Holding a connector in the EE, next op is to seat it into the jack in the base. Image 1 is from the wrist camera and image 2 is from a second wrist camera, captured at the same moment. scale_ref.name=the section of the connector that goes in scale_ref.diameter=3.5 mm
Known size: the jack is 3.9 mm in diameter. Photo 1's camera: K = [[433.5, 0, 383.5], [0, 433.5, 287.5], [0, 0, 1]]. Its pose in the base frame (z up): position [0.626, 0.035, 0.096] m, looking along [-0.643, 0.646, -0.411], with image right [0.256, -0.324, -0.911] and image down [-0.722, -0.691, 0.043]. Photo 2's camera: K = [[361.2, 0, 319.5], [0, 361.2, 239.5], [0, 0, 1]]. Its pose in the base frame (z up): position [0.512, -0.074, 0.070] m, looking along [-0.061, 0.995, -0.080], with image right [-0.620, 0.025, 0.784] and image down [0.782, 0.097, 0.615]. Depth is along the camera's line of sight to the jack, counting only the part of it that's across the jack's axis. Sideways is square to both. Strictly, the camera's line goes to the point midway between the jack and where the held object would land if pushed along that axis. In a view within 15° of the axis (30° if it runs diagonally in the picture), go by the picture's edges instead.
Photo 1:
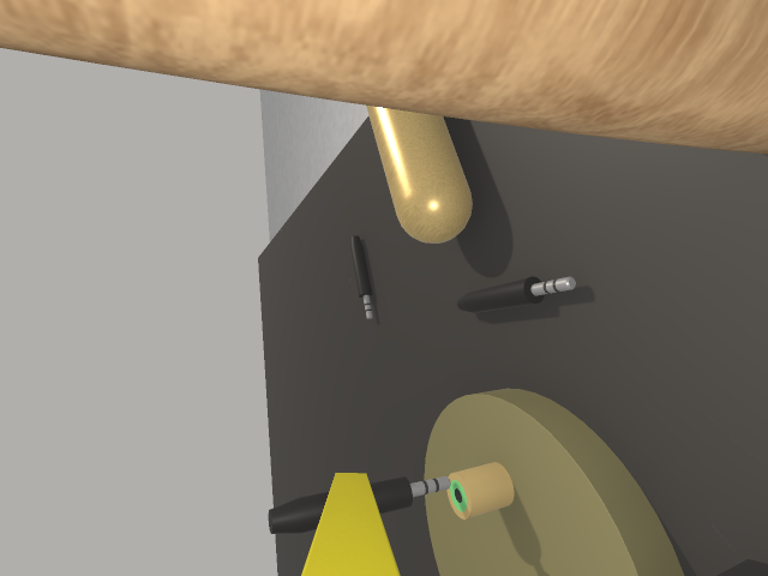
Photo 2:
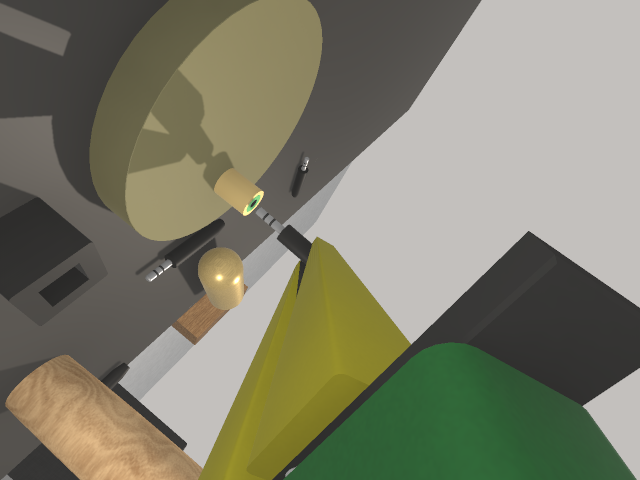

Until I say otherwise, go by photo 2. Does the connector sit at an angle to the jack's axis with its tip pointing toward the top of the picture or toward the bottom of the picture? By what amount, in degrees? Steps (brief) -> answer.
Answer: Tip at [257, 209]
20 mm back along its center line: [294, 241]
If it were straight, that would be at [295, 239]
The difference has a component of 2.1 px toward the bottom of the picture
At about 2.46 px/mm, that's 2.1 / 2.46 = 0.9 mm
Its tail end leans asin(0.9 / 20) = 3° that way, so its tip points toward the top of the picture
Answer: up, 3 deg
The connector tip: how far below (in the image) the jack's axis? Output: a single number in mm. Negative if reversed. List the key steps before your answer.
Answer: Tip at [257, 209], jack at [253, 203]
Gap along the axis ≈ 1.8 mm
Pushed straight in, it lands at [254, 207]
Its miss has a component of 2.4 px toward the bottom of the picture
Scale that way ≈ 2.47 px/mm
Offset = 2.4 / 2.47 = 1.0 mm
Answer: 1.0
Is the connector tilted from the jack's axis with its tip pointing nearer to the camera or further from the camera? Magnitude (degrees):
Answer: nearer, 1 deg
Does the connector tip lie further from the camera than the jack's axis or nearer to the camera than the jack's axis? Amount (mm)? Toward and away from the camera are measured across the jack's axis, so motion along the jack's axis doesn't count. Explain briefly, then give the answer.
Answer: Photo 2: tip at [257, 209], jack at [253, 203]
Photo 1: tip at [448, 482], jack at [458, 495]
Let g be the gap along the axis, d the offset away from photo 2's camera, and s the offset downward in photo 2
s ≈ 1.0 mm
In photo 2 it looks 2.8 mm out along the axis: 0.96 g + 0.28 d = 2.8
In photo 1 it looks -4.1 mm across the axis (down is positive): -0.96 d - 0.29 s = -4.1
Solving: g = 1.8 mm, d = 4.0 mm
Answer: further, 4.0 mm
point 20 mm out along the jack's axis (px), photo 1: [395, 513]
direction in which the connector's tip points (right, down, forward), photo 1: [0.91, 0.00, 0.42]
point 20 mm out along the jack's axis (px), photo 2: [292, 234]
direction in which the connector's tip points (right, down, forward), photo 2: [-0.76, -0.65, 0.06]
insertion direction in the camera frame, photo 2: [-0.78, -0.62, 0.08]
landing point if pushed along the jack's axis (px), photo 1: [453, 480]
